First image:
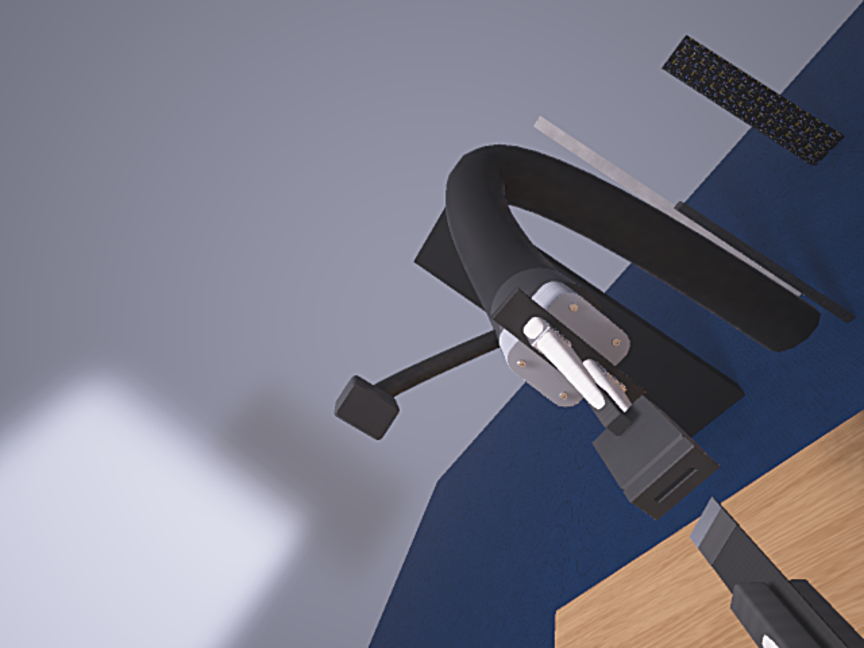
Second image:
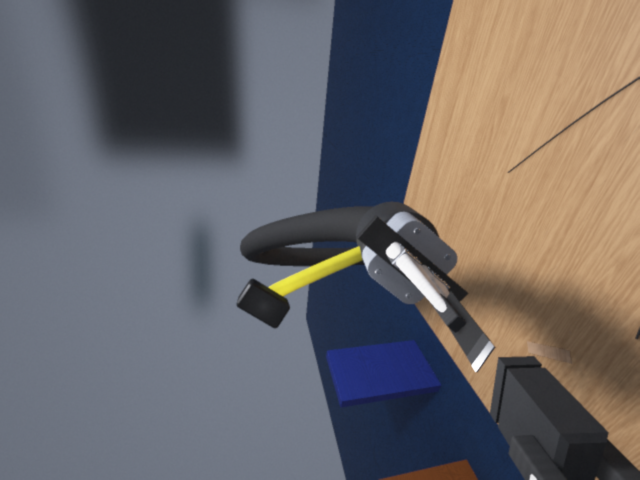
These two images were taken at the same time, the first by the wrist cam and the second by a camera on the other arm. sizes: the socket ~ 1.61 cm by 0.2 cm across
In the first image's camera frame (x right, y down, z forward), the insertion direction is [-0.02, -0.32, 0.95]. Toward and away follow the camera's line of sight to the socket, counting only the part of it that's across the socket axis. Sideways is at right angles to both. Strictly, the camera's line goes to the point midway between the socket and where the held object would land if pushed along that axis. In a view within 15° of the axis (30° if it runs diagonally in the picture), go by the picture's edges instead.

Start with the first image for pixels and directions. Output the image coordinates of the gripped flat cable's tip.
(701, 517)
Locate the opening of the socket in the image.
(674, 484)
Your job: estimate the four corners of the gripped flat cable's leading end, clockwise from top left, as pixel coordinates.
(711, 496), (714, 497), (692, 537), (689, 536)
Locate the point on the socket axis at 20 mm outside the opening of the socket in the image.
(715, 533)
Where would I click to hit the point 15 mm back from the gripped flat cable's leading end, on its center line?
(738, 562)
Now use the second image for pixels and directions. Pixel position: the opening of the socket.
(510, 384)
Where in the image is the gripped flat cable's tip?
(485, 359)
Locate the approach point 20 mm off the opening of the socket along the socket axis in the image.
(485, 352)
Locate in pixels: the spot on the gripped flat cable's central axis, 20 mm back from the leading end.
(466, 332)
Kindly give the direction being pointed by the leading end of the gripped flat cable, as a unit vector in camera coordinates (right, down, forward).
[-0.03, 0.32, -0.95]
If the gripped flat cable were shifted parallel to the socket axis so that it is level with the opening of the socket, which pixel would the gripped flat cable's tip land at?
(505, 385)
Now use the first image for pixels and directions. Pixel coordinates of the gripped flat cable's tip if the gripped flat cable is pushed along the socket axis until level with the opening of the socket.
(671, 481)
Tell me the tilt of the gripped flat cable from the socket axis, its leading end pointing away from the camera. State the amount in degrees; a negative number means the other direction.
-1.1
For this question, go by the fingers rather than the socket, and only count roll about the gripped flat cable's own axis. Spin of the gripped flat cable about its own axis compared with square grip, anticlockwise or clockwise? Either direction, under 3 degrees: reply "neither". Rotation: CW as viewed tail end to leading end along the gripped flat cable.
clockwise
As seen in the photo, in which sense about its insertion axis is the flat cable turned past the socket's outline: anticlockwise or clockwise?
anticlockwise
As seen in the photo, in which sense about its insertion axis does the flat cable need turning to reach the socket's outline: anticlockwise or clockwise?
clockwise
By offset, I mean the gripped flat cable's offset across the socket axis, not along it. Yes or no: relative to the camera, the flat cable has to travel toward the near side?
No
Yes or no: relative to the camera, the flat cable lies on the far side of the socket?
No
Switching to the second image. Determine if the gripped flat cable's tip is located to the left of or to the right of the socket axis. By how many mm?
left, 2 mm
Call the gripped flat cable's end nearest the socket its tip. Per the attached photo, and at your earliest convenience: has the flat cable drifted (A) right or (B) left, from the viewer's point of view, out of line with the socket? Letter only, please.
B
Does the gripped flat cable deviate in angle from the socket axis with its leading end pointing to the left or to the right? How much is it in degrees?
left, 1.2 degrees
